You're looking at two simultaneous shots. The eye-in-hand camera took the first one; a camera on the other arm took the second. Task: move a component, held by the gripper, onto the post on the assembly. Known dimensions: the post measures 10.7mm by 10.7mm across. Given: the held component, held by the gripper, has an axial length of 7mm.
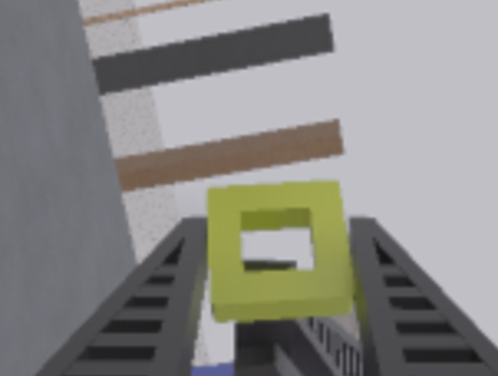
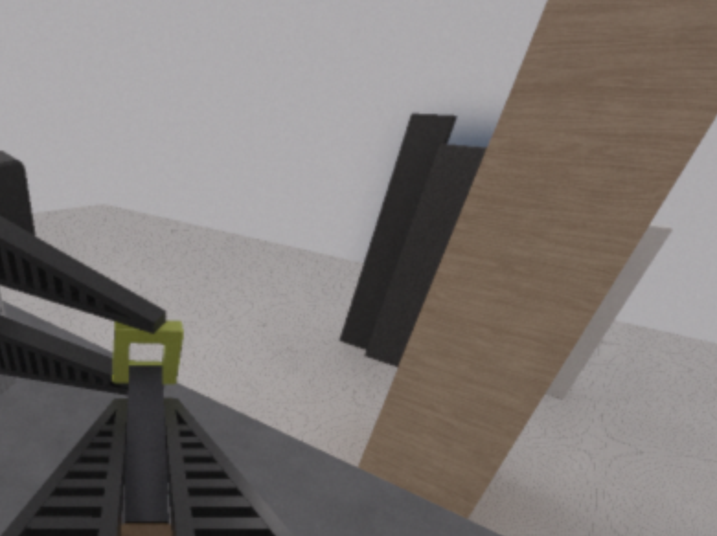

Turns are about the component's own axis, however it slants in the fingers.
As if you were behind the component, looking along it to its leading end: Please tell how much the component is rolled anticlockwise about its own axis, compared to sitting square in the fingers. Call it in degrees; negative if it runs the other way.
4

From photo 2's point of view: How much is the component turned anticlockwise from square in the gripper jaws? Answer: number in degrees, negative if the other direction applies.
-4

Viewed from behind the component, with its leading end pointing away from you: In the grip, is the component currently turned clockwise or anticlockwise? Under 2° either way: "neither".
Anticlockwise
